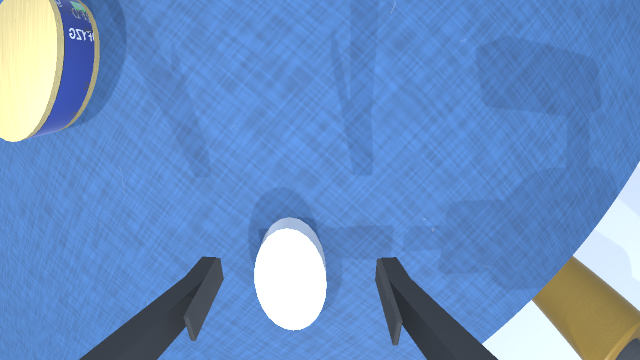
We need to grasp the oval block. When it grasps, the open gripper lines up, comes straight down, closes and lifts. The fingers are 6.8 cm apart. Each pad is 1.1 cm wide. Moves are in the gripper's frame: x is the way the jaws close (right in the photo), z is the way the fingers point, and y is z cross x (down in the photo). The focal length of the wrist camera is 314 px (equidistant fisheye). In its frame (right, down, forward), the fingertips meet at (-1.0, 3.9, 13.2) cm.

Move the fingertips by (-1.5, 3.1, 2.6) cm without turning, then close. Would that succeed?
Yes.

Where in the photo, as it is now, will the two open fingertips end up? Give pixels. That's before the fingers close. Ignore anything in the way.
(216, 288) and (336, 291)

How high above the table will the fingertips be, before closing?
0.7 cm

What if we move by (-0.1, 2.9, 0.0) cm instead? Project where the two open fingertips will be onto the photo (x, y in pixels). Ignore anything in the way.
(230, 317) and (369, 318)

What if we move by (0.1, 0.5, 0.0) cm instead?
(226, 277) and (378, 278)
